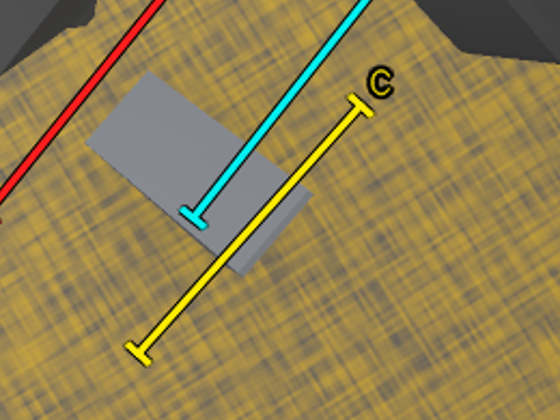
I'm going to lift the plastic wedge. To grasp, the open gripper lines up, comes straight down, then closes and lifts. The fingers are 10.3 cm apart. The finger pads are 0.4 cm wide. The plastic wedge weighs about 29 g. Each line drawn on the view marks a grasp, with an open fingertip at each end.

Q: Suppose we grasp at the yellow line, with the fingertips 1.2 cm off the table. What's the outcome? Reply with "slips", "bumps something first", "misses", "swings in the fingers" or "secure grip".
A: secure grip
